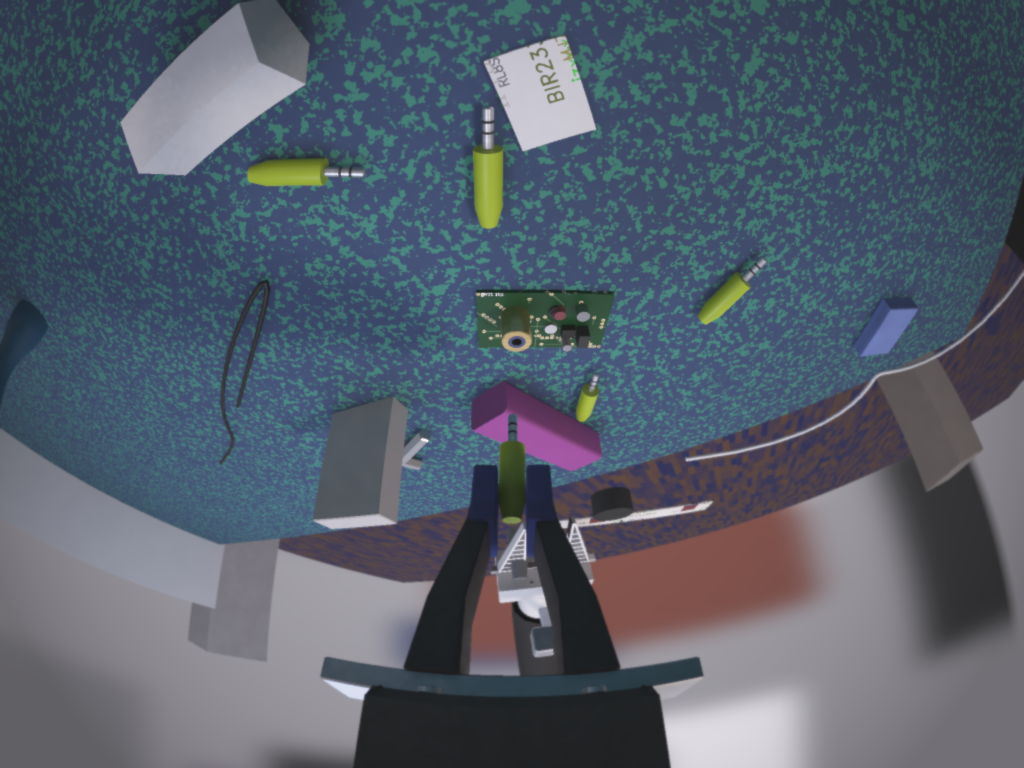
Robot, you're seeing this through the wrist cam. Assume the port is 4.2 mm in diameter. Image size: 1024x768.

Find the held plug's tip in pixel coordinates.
(512, 415)
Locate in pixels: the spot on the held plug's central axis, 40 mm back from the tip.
(511, 515)
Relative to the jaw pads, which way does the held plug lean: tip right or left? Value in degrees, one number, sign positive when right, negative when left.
+1
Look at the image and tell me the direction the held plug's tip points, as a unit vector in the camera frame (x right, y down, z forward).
[0.01, -0.76, 0.65]
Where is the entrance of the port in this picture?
(516, 342)
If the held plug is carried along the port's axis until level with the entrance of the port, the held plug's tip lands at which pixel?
(509, 357)
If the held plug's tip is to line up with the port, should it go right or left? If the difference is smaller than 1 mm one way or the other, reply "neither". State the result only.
Right
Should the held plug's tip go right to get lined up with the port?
Yes
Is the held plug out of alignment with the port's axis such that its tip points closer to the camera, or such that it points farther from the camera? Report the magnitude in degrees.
Farther, 4°
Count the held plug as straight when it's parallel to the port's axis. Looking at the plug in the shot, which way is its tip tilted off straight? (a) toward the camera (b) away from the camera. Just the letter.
b
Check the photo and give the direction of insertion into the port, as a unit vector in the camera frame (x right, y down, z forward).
[-0.04, -0.81, 0.59]
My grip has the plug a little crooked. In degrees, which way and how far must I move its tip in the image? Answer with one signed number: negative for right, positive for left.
3°
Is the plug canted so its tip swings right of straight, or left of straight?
Right
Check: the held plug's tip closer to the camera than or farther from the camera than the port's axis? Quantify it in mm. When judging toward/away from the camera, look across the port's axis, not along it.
Farther, 9.2 mm
